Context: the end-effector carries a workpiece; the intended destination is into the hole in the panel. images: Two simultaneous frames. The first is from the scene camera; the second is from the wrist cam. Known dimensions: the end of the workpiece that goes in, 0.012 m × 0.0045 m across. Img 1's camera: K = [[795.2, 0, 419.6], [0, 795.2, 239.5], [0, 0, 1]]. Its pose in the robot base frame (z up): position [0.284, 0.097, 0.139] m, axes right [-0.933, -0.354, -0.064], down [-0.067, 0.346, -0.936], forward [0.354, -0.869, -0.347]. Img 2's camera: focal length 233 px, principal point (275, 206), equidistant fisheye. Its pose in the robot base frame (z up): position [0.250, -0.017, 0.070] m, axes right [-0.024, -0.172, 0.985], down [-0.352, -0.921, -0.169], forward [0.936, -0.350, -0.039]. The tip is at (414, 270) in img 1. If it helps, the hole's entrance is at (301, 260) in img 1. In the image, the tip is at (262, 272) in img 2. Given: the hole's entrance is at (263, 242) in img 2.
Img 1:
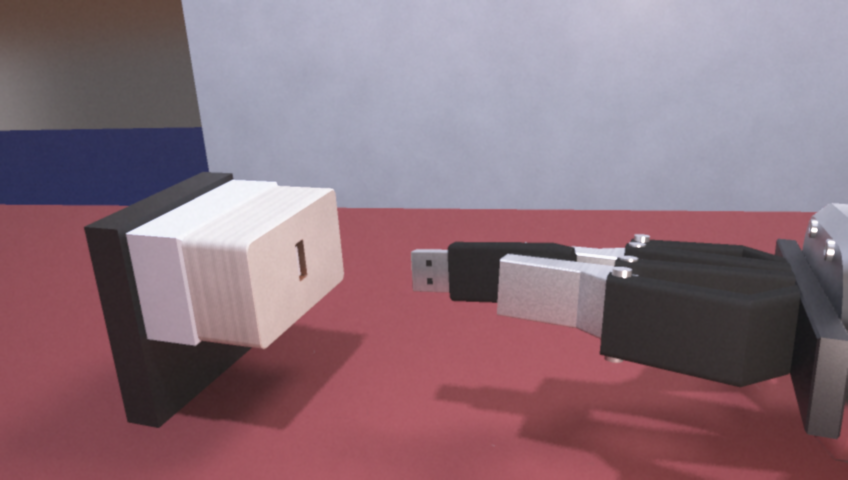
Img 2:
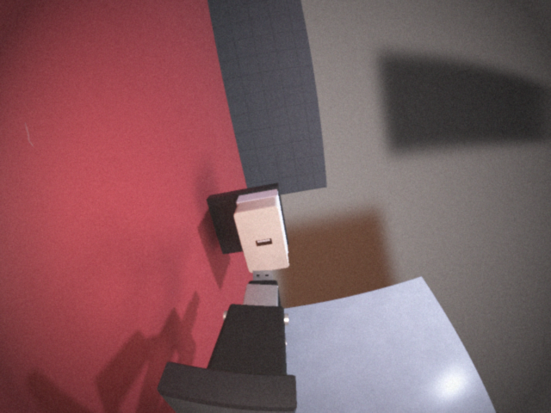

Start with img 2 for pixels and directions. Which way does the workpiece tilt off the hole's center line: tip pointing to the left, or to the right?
Left
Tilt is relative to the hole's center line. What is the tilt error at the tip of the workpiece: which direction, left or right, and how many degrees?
Left, 4°
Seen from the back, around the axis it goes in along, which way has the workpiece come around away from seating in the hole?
Clockwise
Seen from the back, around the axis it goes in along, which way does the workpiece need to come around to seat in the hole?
Counterclockwise
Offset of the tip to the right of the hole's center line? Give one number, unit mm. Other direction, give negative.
0
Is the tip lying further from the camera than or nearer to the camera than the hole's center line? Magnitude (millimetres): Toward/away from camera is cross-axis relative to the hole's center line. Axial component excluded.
Further, 1 mm
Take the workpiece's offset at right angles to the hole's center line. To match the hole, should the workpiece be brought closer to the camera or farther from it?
Closer
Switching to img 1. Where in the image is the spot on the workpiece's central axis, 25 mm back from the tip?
(495, 272)
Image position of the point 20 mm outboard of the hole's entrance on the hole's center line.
(359, 265)
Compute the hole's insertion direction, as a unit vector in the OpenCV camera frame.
[-0.93, -0.07, 0.35]
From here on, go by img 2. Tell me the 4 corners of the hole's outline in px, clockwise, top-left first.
(255, 240), (271, 238), (272, 244), (256, 246)
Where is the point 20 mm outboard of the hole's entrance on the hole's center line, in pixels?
(263, 256)
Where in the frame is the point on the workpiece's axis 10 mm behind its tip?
(262, 282)
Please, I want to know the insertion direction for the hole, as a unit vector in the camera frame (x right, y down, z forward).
[-0.02, -0.35, 0.94]
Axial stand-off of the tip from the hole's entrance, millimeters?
38 mm
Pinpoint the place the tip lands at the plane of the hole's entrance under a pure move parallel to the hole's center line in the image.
(263, 243)
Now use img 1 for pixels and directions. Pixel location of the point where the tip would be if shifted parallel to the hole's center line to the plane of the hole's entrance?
(303, 260)
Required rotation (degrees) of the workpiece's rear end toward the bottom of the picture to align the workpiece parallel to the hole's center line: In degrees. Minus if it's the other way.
3
